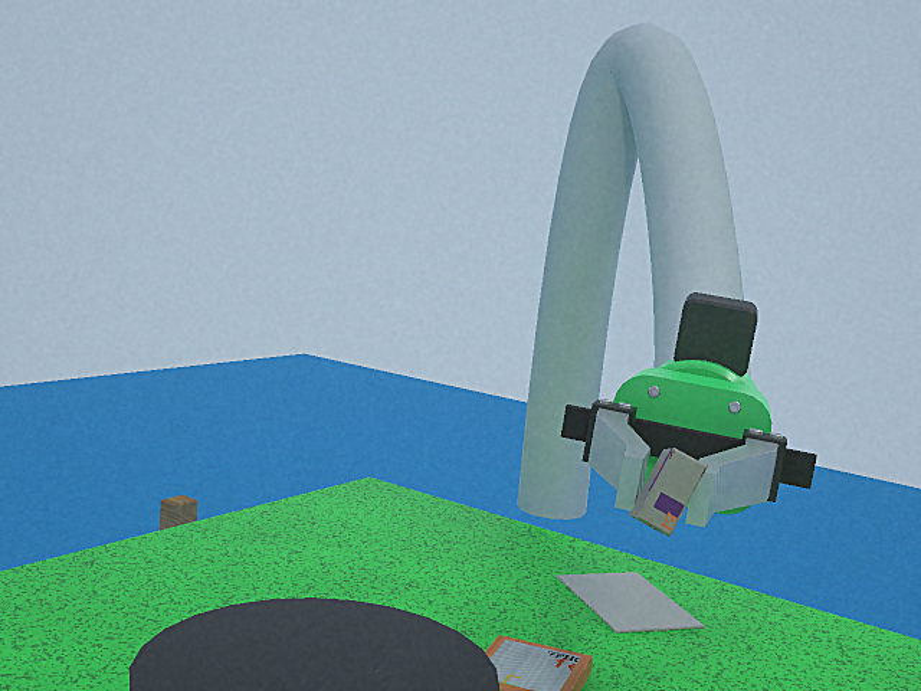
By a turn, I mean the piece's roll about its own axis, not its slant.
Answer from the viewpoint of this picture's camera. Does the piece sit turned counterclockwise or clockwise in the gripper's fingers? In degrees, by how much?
clockwise, 16.9 degrees
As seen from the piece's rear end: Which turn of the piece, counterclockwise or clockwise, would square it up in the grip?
clockwise
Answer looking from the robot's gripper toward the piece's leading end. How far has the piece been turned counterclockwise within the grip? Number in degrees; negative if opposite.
16.9
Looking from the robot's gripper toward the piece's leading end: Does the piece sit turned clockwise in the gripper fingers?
no
